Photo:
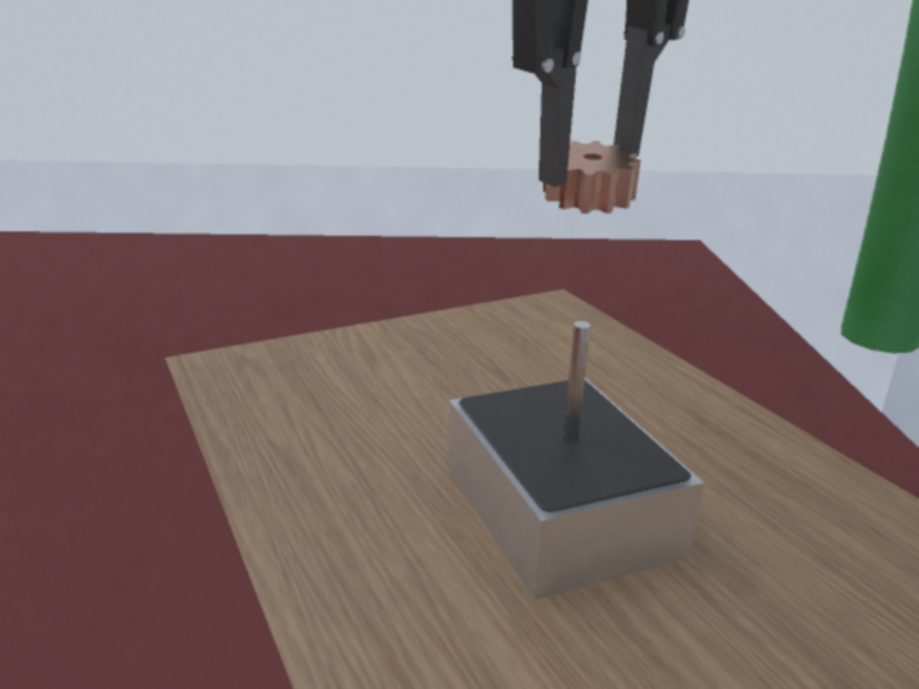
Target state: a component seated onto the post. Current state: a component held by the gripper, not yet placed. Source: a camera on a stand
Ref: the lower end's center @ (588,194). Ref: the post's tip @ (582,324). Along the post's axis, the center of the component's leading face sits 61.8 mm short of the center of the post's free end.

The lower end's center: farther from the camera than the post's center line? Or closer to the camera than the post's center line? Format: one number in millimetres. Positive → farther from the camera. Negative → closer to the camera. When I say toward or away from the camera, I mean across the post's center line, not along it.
0.4

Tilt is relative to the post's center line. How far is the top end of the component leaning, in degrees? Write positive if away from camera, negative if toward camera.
-9°

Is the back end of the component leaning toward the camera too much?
Yes

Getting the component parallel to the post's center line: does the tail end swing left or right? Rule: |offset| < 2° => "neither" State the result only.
neither
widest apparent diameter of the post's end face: 16 px
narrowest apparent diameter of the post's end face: 6 px
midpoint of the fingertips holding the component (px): (590,167)
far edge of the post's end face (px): (582,321)
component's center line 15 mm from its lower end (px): (592,162)
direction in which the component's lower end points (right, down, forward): [-0.01, 0.83, 0.56]
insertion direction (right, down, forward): [-0.03, 0.90, 0.43]
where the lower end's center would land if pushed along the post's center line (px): (576,323)
